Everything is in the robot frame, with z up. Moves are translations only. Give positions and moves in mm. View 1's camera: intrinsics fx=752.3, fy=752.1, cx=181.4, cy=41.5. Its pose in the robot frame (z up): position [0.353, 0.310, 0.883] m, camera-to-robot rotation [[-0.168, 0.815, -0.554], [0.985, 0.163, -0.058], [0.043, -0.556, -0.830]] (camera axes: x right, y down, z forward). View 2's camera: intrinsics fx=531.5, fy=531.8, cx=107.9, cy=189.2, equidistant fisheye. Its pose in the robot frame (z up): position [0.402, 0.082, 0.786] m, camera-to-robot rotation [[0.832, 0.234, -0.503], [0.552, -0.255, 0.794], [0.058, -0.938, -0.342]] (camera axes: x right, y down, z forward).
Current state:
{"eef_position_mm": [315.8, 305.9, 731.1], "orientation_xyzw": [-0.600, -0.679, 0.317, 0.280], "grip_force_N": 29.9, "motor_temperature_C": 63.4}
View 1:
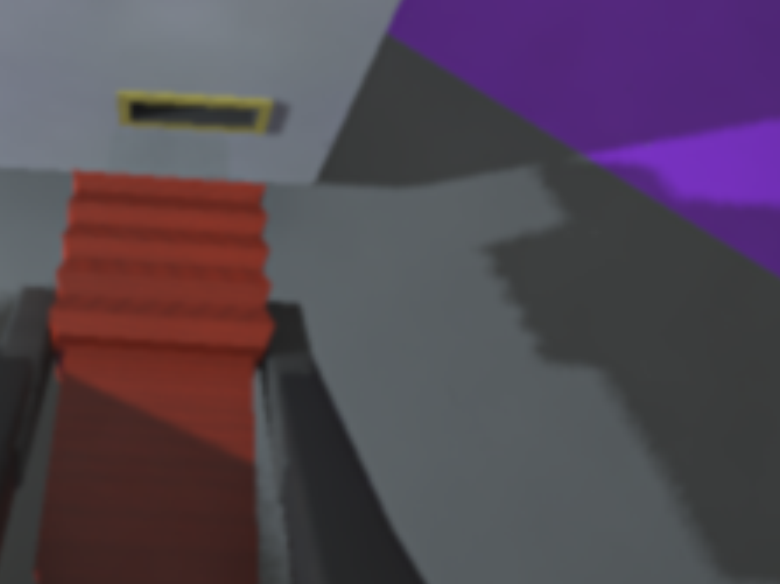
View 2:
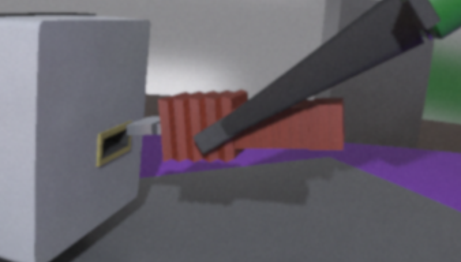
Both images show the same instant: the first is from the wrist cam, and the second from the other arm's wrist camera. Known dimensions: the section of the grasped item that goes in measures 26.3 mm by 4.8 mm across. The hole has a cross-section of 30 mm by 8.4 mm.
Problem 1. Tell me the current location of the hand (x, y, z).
[315.8, 305.9, 731.1]
